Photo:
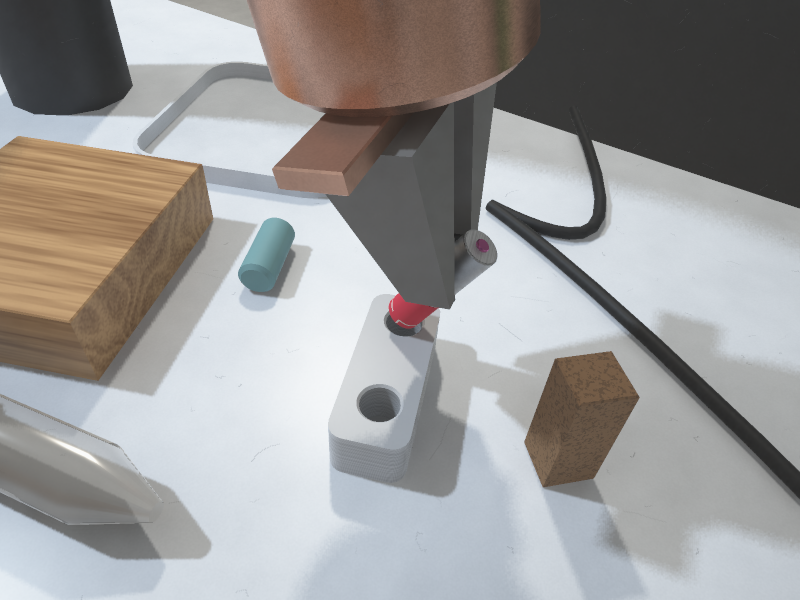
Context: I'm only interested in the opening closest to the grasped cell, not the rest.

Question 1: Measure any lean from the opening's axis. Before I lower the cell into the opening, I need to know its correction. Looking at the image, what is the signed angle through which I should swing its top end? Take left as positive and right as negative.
29°

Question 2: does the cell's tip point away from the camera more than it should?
yes
